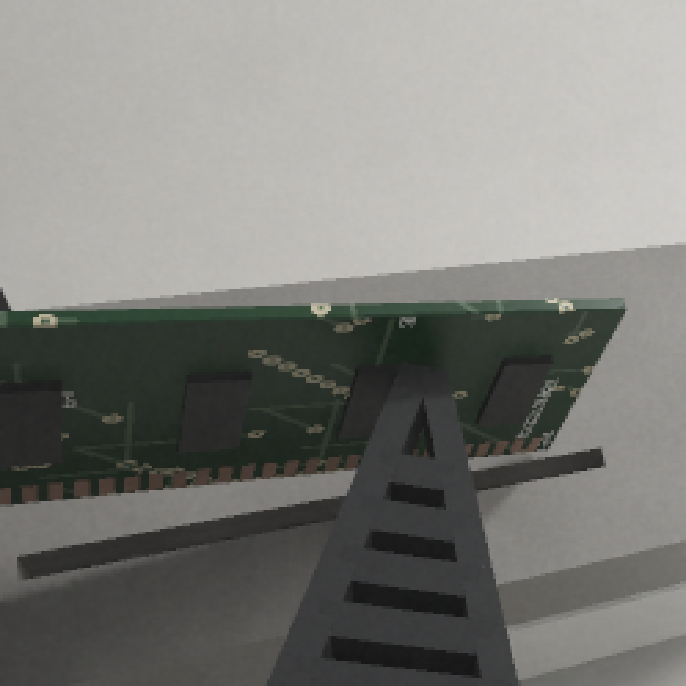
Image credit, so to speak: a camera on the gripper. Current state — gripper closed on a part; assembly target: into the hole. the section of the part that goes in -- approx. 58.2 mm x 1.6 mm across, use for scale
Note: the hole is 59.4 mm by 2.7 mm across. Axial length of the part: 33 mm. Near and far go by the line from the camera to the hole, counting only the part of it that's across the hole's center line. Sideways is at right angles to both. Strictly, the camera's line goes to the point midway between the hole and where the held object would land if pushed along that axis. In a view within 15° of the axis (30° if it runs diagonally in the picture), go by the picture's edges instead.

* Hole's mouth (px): (342, 506)
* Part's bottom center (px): (278, 472)
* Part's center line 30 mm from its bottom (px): (315, 325)
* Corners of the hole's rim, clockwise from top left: (15, 556), (601, 447), (605, 466), (16, 581)
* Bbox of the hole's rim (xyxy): [15, 447, 605, 581]
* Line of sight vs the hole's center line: 22°
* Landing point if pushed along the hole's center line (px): (282, 494)

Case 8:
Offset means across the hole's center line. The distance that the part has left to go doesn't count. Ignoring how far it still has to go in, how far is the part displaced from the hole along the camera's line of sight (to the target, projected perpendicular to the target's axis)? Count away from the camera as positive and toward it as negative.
+3.0 mm

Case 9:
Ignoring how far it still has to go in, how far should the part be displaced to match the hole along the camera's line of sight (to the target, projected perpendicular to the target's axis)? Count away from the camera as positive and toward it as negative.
-3.0 mm

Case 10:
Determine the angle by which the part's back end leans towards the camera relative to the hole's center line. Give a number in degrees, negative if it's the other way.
-2

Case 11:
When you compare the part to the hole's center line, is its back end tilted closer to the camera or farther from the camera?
Farther

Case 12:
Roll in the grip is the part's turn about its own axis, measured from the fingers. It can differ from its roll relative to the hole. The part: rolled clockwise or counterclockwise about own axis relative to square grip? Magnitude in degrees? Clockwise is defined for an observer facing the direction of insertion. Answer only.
Counterclockwise, 24°

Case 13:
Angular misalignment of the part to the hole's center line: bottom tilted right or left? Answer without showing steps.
Left

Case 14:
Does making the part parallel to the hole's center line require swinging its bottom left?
No
